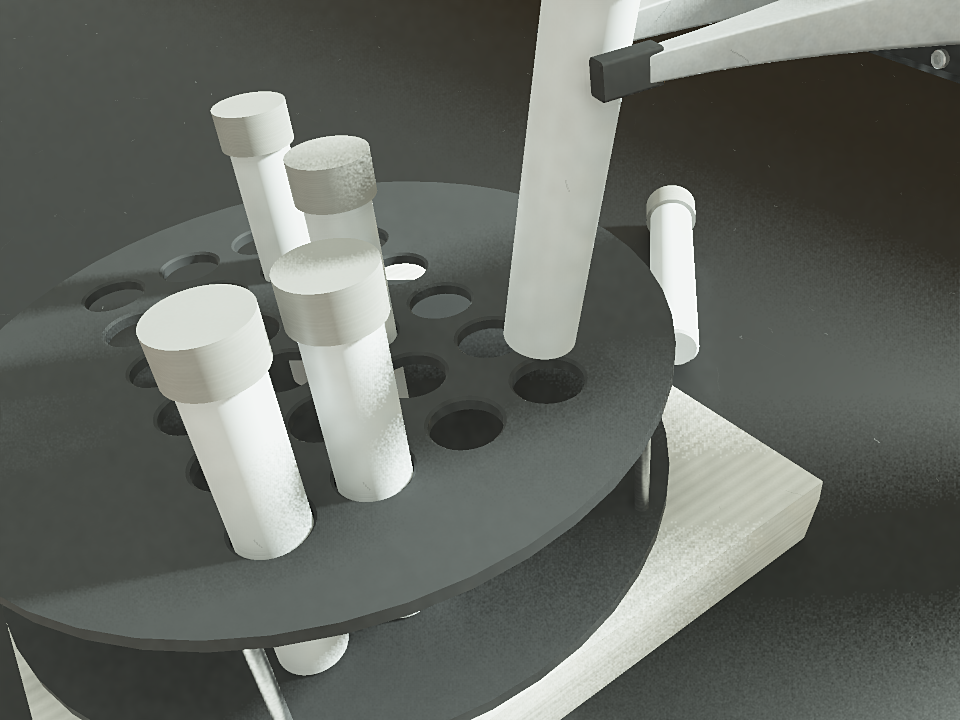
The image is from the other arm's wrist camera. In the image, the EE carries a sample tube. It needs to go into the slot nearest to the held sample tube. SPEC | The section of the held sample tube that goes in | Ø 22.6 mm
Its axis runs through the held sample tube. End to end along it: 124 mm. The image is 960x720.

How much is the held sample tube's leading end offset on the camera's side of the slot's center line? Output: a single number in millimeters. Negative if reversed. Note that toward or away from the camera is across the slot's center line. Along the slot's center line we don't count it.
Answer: -0.1
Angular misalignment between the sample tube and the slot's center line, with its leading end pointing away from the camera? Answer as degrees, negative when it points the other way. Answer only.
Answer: +5
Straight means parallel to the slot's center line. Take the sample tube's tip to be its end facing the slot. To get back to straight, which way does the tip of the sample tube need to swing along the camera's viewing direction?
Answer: Toward the camera
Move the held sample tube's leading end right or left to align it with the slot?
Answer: Right
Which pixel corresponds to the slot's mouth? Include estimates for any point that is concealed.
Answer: (547,378)
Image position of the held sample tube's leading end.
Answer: (539,337)
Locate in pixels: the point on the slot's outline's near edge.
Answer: (549,401)
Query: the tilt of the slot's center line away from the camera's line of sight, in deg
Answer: 52°
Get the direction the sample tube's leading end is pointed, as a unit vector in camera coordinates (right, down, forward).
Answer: [-0.07, 0.74, 0.67]
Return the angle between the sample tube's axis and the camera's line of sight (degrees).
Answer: 50°
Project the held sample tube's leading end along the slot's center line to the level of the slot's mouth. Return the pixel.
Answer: (541,378)
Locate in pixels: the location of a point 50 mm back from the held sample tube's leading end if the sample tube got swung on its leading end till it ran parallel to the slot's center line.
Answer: (529,190)
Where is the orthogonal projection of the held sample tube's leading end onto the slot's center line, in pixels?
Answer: (545,337)
